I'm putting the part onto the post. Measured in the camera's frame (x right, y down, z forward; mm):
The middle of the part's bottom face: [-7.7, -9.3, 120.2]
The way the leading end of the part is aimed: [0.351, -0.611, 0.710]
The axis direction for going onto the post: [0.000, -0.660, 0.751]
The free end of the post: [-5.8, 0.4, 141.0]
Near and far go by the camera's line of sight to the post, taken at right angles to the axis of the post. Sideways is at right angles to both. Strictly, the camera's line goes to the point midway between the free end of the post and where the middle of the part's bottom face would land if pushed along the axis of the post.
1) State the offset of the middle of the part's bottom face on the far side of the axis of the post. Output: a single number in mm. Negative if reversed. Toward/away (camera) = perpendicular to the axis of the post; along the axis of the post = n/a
-21

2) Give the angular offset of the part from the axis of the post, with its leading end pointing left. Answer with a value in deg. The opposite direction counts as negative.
-21

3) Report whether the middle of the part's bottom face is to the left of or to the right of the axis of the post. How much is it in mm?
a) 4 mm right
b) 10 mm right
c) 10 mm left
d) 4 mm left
d
